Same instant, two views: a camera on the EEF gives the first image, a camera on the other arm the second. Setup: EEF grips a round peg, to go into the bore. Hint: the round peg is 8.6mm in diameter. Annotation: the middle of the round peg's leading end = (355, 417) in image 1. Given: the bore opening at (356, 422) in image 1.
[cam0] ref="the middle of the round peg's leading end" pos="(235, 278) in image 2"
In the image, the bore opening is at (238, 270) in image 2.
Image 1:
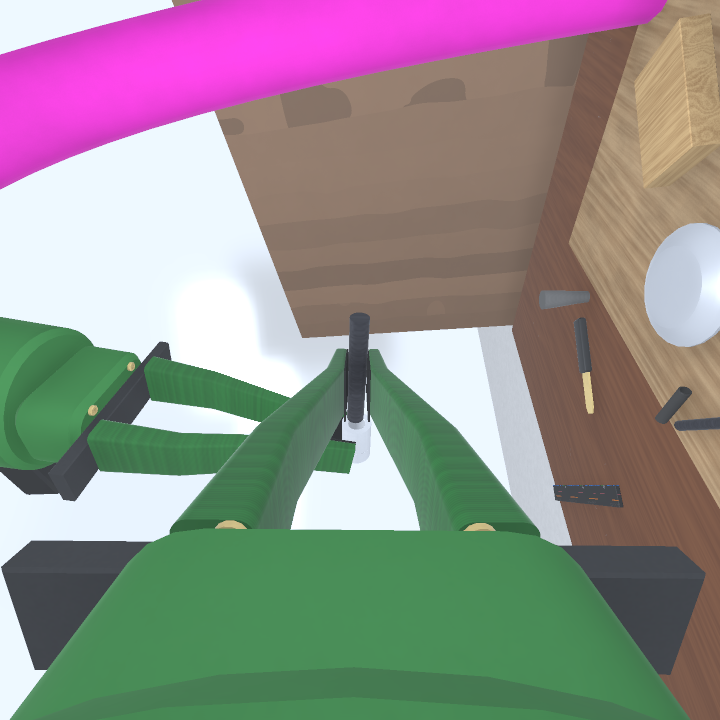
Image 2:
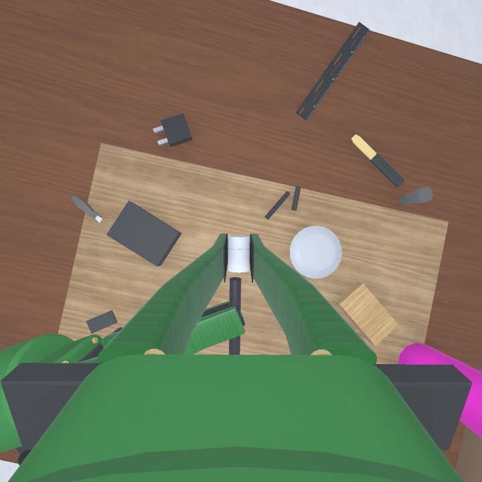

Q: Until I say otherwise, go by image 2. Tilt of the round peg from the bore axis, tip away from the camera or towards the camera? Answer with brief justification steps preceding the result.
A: Tip at (235, 278)
50 mm back along its center line: (234, 342)
If it were straight, that would be at (234, 343)
The difference has a component of 0.9 px away from the camera
At about 0.68 px/mm, that's 0.9 / 0.68 = 1.3 mm
Its back end leans asin(1.3 / 50) = 1° that way, so its tip points towards the camera
So: Towards

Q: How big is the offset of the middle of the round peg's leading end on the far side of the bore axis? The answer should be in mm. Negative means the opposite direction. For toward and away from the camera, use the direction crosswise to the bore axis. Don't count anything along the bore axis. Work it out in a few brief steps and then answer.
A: Image 2: tip at (235, 278), bore at (238, 270)
Image 1: tip at (355, 417), bore at (356, 422)
Let g be the gap along the axis, d the offset away from image 2's camera, and s the offset to the right in image 2
s ≈ -2.2 mm
In image 2 it looks 6.4 mm out along the axis: 0.97 g - 0.22 d = 6.4
In image 1 it looks -0.7 mm across the axis (right is positive): 1.0 d + 0.05 s = -0.7
Solving: g = 6.5 mm, d = -0.6 mm
So: -0.6
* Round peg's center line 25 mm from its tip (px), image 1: (357, 380)
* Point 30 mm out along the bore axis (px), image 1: (357, 379)
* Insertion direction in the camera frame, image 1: [-0.01, 0.78, 0.62]
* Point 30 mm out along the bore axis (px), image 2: (238, 309)
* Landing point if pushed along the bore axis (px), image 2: (235, 270)
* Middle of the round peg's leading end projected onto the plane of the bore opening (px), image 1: (355, 425)
